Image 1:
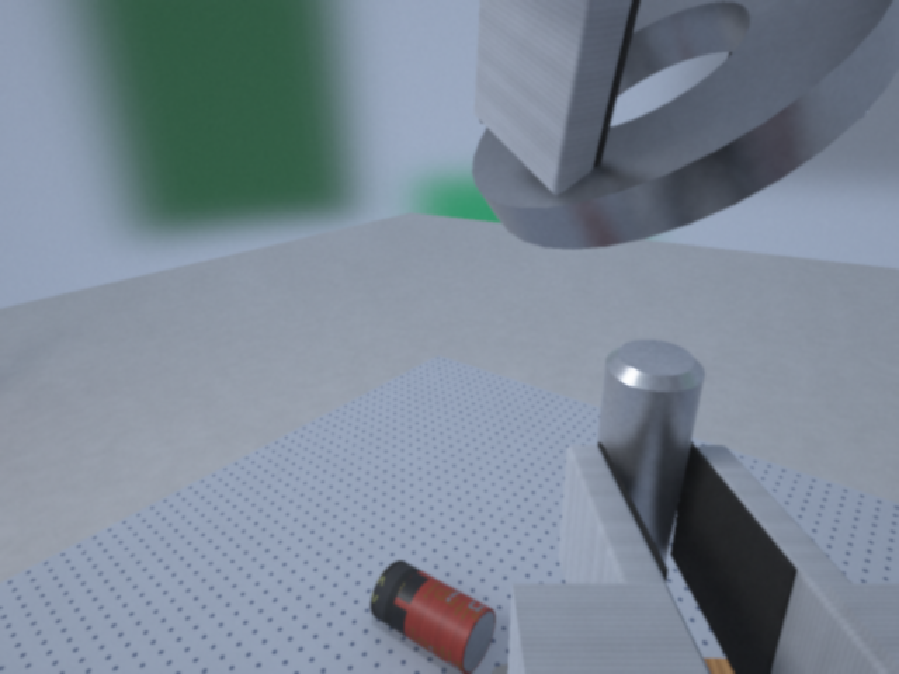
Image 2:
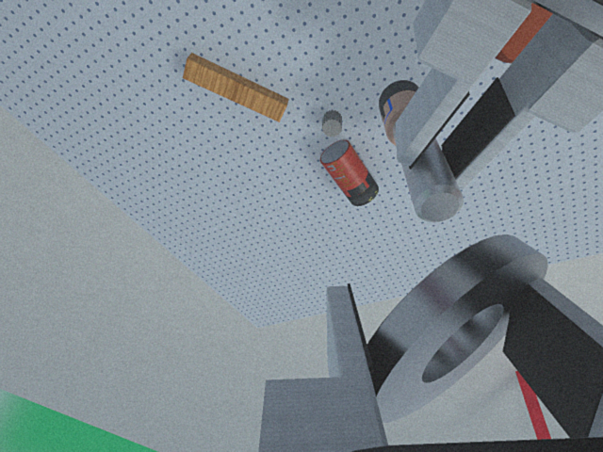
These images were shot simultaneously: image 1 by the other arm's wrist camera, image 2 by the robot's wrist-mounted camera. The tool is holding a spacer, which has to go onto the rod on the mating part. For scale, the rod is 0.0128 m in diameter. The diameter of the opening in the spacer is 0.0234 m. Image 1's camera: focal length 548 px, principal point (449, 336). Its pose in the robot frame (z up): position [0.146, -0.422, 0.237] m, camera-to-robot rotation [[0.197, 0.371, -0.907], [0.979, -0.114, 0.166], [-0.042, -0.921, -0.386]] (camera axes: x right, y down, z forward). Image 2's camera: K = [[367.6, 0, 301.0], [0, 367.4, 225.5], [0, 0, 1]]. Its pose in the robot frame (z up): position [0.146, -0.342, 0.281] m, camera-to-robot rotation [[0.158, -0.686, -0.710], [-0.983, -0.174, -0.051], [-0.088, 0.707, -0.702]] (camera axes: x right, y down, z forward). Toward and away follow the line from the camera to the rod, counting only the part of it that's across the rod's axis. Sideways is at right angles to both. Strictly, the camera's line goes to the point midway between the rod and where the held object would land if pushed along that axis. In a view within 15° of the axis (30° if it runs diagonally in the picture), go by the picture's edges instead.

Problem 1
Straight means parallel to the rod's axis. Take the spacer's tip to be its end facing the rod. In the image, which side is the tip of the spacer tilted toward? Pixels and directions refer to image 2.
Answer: Left

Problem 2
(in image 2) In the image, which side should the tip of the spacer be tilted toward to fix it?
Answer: Right

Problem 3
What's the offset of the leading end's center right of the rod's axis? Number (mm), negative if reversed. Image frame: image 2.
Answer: -8

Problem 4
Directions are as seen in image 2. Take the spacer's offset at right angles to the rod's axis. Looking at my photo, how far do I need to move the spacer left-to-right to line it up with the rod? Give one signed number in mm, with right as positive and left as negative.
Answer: +8 mm

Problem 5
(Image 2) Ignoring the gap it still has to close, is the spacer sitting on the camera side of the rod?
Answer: No
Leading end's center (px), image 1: (661, 112)
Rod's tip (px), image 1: (655, 356)
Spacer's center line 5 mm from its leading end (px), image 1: (647, 78)
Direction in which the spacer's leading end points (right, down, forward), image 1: [0.55, 0.62, 0.56]
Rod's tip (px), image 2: (439, 207)
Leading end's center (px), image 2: (440, 322)
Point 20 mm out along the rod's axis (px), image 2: (459, 261)
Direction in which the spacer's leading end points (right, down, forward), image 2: [-0.51, -0.56, 0.66]
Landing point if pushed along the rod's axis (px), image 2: (416, 234)
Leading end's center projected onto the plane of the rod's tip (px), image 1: (634, 321)
